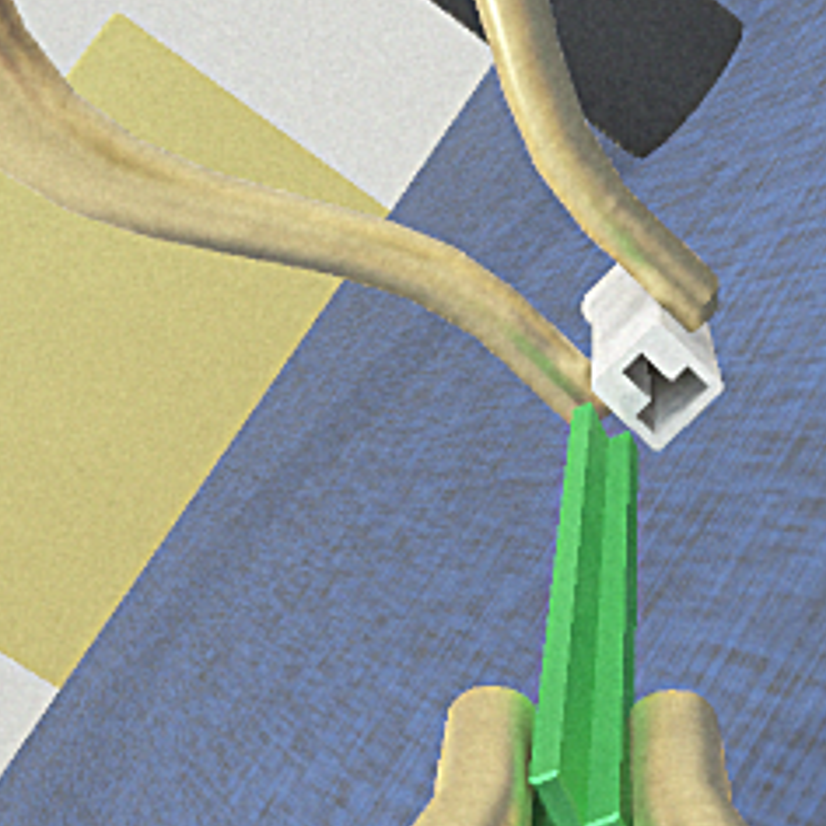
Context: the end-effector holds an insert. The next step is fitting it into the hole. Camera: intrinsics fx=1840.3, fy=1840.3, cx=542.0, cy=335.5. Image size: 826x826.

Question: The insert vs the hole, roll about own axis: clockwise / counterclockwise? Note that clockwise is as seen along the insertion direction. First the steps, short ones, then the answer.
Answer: Across its leading end, its midline runs from (565, 445) to (625, 420)
Matched to the hole, that would run from (572, 454) to (618, 411)
So it's rolled about 21° clockwise
Answer: clockwise

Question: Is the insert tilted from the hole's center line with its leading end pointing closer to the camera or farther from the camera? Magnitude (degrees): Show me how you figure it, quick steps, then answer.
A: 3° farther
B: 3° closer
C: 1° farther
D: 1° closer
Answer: Leading end at (595, 433)
50 mm back along its center line: (580, 624)
If it were straight, that would be at (592, 592)
The difference has a component of 31.8 px farther from the camera
At about 10.59 px/mm, that's 31.8 / 10.59 = 3.0 mm
Its rear end leans asin(3.0 / 50) = 3° that way, so its leading end points closer to the camera
Answer: B

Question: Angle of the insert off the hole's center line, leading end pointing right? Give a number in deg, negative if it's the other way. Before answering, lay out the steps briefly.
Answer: Leading end at (595, 433)
50 mm back along its center line: (580, 624)
If it were straight, that would be at (592, 592)
The difference has a component of 13.7 px left
At about 11.27 px/mm, that's 13.7 / 11.27 = 1.2 mm
Its rear end leans asin(1.2 / 50) = 1° that way, so its leading end points right
Answer: +1

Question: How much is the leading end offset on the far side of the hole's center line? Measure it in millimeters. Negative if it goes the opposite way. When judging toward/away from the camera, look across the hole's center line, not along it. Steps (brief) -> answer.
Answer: Leading end at (595, 433), hole at (657, 387)
Gap along the axis ≈ 2.1 mm
Pushed straight in, it lands at (595, 428)
Its miss has a component of 38.4 px farther from the camera
Scale that way ≈ 8.34 px/mm
Offset = 38.4 / 8.34 = 4.6 mm
Answer: +4.6
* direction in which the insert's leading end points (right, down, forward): [0.05, -0.29, 0.96]
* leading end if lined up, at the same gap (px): (657, 391)
